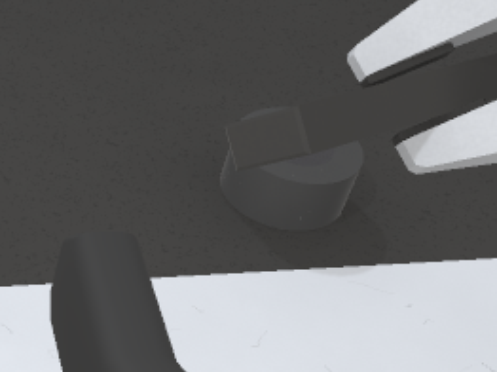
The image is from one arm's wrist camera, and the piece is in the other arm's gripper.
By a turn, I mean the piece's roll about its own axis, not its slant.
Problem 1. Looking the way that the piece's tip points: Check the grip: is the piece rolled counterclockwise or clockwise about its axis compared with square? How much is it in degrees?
counterclockwise, 15°
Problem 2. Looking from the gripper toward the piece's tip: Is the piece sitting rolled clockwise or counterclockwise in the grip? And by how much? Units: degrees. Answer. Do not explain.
counterclockwise, 15°
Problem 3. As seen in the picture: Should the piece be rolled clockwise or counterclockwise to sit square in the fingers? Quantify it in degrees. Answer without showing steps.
counterclockwise, 15°
